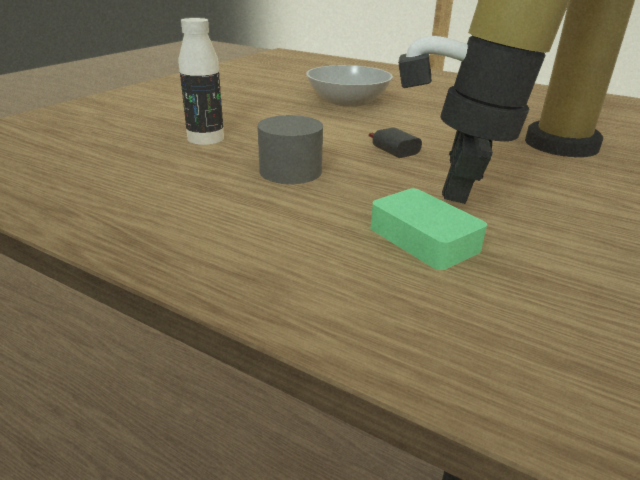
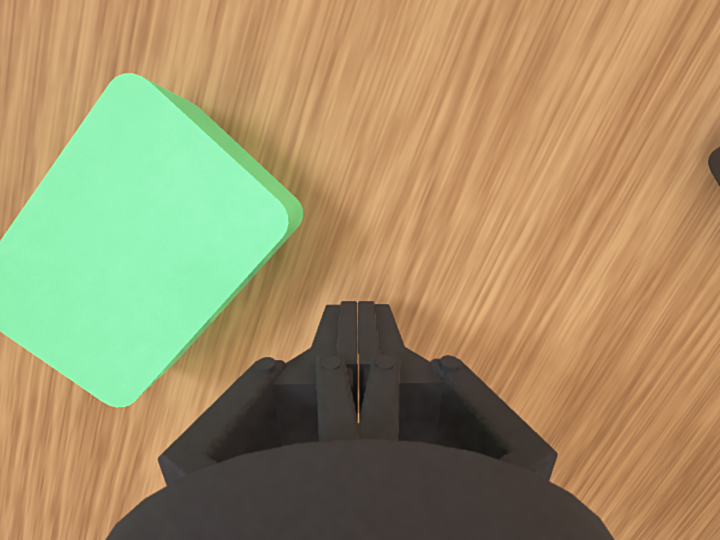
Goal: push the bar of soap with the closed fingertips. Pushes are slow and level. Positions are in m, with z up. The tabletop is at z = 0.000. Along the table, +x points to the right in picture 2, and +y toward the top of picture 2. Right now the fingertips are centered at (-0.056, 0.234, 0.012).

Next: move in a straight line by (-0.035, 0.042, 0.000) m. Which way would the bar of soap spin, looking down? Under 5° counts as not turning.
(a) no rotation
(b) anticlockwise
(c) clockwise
b
